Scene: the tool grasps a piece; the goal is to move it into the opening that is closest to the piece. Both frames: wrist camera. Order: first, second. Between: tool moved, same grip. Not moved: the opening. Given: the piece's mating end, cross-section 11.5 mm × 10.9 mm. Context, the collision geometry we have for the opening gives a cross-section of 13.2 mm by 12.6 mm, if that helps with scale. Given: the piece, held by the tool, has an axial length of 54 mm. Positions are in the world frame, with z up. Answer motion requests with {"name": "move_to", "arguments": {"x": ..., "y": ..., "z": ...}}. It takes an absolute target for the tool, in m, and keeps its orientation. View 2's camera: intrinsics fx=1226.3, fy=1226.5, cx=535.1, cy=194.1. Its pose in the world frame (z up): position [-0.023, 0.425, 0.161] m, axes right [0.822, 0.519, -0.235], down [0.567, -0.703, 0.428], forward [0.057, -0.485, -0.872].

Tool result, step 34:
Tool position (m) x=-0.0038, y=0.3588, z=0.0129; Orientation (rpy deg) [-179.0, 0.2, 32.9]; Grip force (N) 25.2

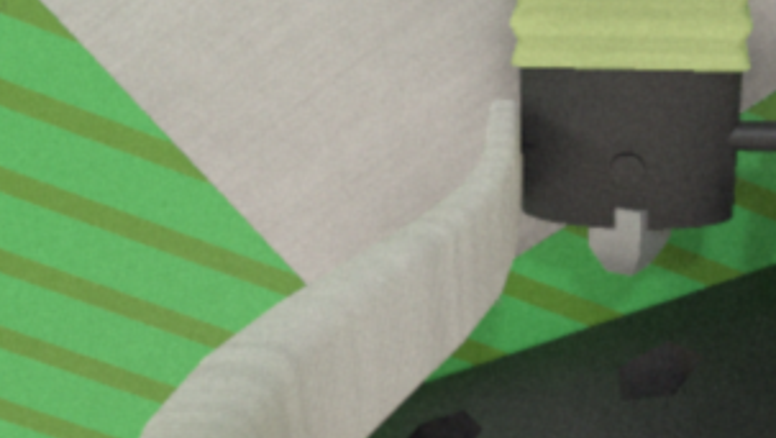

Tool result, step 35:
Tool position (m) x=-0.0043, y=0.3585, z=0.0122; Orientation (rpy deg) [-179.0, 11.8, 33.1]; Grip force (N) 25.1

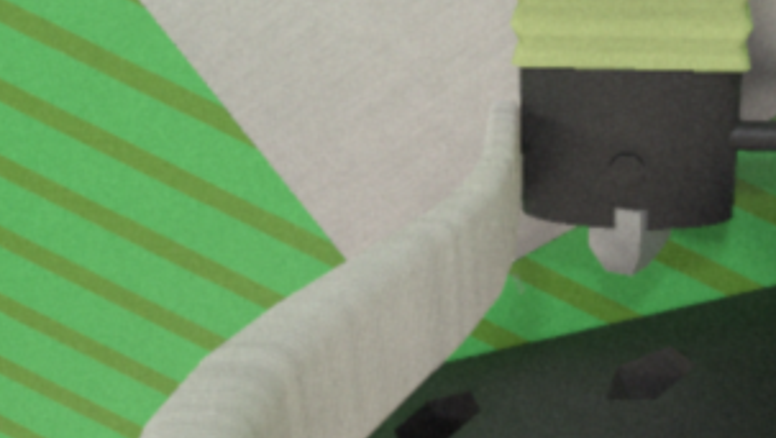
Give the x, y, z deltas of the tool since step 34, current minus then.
x=-0.0005, y=-0.0003, z=-0.0007
